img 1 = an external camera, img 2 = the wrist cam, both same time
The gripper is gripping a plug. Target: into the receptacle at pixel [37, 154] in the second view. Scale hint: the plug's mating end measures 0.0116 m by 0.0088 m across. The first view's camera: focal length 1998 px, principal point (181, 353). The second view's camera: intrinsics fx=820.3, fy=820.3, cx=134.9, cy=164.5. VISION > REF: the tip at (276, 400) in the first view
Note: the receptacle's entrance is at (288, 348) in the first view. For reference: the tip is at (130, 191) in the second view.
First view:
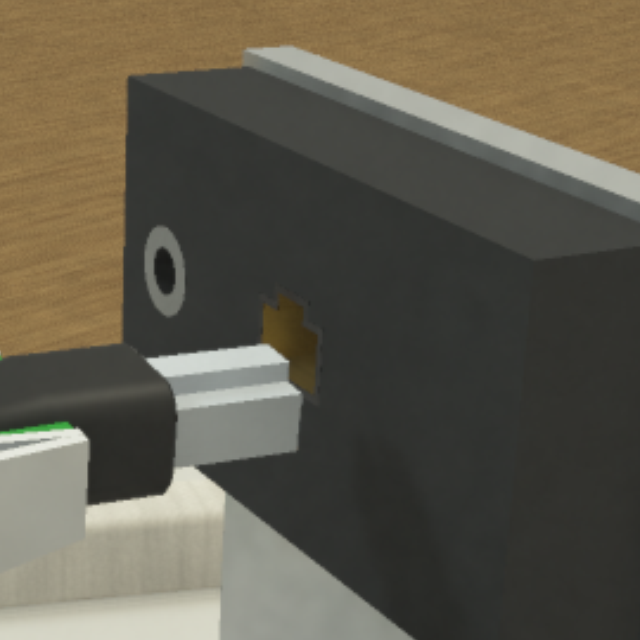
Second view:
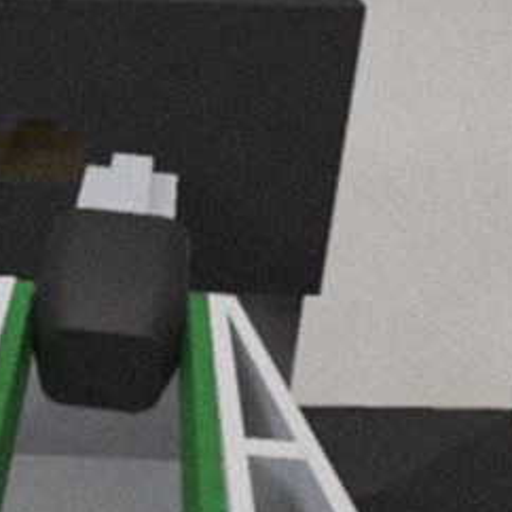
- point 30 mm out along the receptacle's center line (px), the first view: (47, 383)
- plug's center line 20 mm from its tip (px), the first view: (102, 423)
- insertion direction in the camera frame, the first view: [0.89, -0.13, 0.44]
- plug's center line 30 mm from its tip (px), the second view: (106, 340)
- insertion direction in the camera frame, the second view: [0.03, -0.48, 0.88]
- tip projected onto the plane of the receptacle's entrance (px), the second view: (132, 158)
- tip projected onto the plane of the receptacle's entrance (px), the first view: (350, 388)
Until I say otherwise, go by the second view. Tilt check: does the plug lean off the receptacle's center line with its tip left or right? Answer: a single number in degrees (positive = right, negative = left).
3
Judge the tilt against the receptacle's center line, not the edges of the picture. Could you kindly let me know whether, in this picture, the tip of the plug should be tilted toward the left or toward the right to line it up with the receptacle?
The tip should be tilted toward the left.
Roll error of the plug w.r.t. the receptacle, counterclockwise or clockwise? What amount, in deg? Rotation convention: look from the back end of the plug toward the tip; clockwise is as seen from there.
clockwise, 4 deg
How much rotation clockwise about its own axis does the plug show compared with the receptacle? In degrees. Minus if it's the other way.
4
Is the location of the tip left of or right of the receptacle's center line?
right
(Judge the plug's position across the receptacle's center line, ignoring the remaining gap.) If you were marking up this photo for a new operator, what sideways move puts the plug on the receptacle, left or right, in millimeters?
Left, 13.4 mm
